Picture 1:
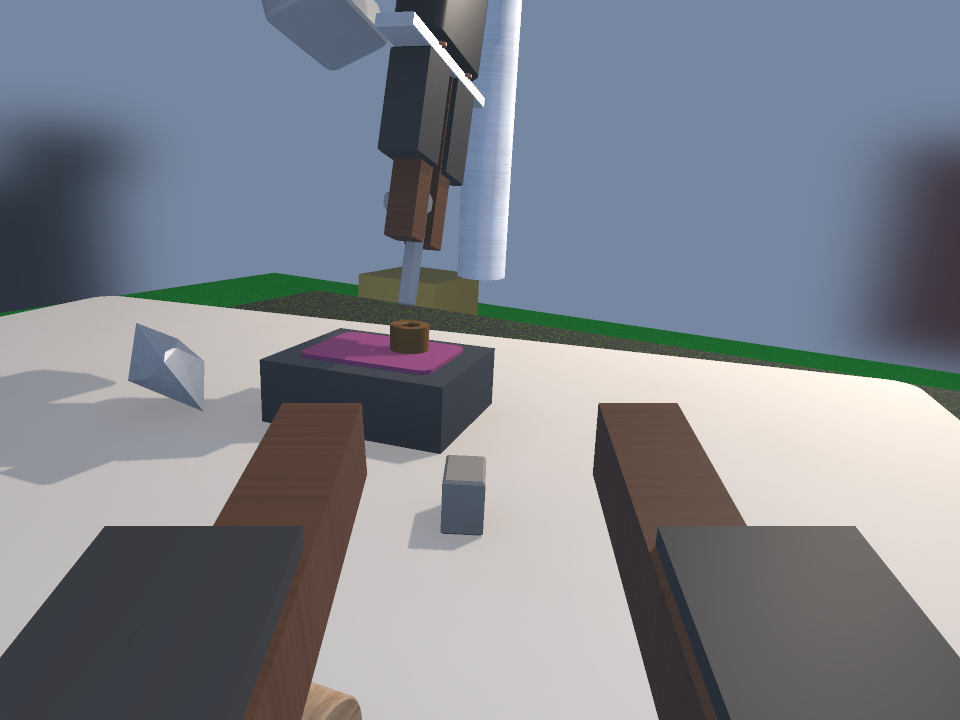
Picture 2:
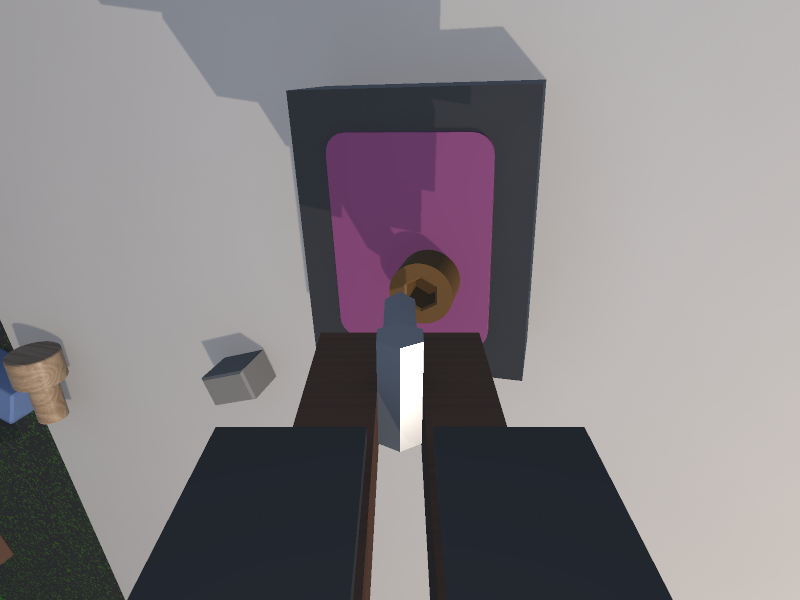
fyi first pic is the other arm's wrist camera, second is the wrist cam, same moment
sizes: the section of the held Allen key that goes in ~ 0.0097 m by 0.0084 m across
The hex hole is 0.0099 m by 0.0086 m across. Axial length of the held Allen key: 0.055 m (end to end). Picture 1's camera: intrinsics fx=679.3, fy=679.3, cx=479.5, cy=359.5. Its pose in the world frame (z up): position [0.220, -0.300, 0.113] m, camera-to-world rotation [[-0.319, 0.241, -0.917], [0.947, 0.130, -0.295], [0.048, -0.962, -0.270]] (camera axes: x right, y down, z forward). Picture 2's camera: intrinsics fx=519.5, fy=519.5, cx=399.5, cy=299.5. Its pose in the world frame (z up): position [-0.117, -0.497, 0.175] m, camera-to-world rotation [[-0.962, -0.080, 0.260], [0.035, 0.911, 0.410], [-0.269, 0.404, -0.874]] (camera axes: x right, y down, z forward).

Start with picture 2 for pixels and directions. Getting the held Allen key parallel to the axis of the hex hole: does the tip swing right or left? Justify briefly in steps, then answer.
Tip at [400, 306]
50 mm back along its center line: [399, 415]
If it were straight, that would be at [331, 411]
The difference has a component of 66.4 px right
At about 4.93 px/mm, that's 66.4 / 4.93 = 13.5 mm
Its rear end leans asin(13.5 / 50) = 16° that way, so its tip points left
Answer: Right
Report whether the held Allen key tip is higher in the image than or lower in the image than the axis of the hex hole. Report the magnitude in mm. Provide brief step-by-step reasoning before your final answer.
Tip at [400, 306], hex hole at [420, 294]
Gap along the axis ≈ 10.5 mm
Pushed straight in, it lands at [409, 291]
Its miss has a component of 1.3 px toward the top of the picture
Scale that way ≈ 3.07 px/mm
Offset = 1.3 / 3.07 = 0.4 mm
Answer: Higher, 0.4 mm
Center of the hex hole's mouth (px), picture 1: [409, 324]
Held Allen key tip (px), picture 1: [406, 304]
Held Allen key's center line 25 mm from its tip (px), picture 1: [413, 253]
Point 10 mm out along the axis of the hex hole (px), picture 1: [410, 304]
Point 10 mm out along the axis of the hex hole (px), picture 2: [412, 308]
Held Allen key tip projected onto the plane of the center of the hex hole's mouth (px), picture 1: [406, 325]
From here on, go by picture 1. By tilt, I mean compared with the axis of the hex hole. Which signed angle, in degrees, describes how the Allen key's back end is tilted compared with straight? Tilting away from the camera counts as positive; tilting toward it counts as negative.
+14°
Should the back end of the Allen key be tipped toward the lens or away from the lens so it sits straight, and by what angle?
Toward the lens, 14°
